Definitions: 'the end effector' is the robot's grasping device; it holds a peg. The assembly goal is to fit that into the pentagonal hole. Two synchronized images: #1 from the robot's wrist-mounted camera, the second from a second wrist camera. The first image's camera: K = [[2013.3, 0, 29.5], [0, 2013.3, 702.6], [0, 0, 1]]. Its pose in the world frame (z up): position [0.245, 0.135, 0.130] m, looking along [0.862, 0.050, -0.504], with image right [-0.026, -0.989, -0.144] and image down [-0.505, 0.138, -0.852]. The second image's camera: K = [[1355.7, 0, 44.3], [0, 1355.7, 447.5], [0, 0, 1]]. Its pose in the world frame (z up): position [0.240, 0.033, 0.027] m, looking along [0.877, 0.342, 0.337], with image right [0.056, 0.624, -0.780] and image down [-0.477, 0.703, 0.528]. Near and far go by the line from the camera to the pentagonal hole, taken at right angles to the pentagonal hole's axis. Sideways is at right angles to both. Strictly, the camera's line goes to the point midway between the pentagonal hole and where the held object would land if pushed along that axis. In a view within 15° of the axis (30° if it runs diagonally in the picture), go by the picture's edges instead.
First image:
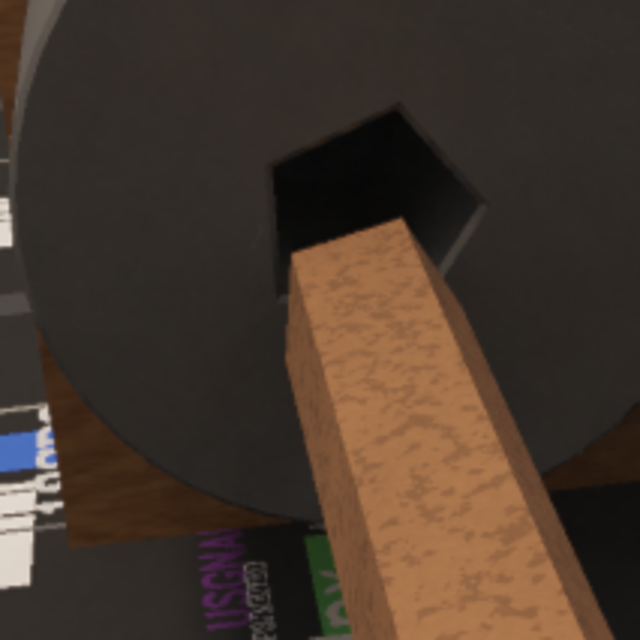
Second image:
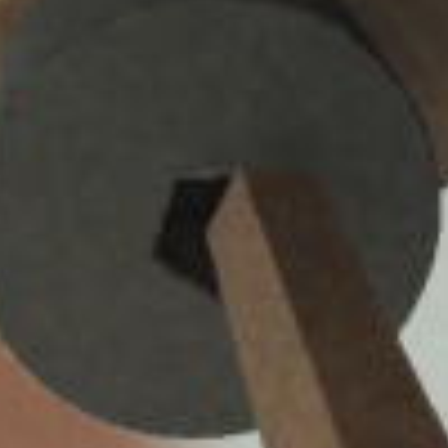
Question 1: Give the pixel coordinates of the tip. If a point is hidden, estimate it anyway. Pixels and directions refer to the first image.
(365, 306)

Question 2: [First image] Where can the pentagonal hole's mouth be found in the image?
(368, 221)

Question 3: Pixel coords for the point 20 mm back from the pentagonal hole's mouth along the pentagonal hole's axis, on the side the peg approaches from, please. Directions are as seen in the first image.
(392, 284)

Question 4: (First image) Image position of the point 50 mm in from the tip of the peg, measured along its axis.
(439, 518)

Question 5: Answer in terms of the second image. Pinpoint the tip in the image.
(268, 218)

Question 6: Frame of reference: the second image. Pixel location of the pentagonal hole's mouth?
(220, 233)

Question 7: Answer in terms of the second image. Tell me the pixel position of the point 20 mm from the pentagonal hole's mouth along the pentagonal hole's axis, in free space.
(232, 282)

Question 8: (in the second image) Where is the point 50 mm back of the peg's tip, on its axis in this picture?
(319, 353)

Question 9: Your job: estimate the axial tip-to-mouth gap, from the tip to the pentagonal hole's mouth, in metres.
0.0038 m

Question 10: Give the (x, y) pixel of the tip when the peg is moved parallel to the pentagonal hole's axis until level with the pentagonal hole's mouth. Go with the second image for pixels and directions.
(265, 210)

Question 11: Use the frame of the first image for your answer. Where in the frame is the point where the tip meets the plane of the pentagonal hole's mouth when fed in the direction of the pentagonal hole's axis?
(361, 294)

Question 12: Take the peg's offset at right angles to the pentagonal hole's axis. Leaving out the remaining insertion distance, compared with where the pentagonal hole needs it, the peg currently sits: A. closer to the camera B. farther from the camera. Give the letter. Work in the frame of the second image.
A

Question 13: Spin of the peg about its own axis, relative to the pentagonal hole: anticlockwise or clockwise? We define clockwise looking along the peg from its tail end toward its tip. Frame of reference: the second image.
Clockwise

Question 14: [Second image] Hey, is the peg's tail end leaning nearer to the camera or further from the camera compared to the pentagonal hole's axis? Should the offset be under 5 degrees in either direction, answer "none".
none

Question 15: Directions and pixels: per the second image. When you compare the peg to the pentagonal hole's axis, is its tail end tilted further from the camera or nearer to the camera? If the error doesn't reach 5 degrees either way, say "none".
none

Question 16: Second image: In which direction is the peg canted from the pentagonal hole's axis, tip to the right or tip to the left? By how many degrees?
Left, 1 degree

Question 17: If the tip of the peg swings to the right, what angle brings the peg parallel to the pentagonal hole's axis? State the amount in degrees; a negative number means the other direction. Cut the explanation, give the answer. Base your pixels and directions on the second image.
1

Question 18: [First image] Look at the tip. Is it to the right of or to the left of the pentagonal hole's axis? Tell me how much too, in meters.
Left, 0.0033 m

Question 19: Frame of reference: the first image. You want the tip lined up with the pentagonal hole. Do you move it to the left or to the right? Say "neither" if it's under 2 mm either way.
Right
